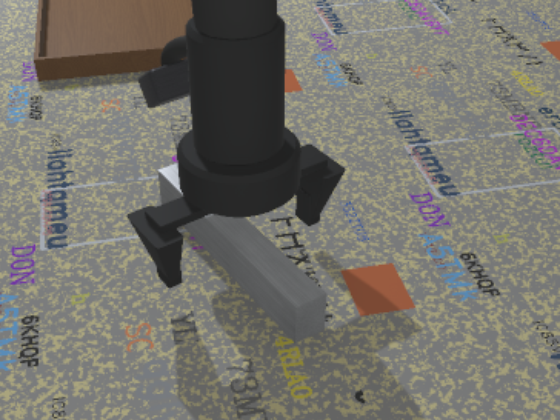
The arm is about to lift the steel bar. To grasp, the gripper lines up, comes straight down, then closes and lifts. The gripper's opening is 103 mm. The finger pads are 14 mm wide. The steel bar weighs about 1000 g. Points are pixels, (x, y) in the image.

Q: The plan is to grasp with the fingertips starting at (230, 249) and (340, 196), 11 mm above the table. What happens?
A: A finger hits the steel bar on the way in.
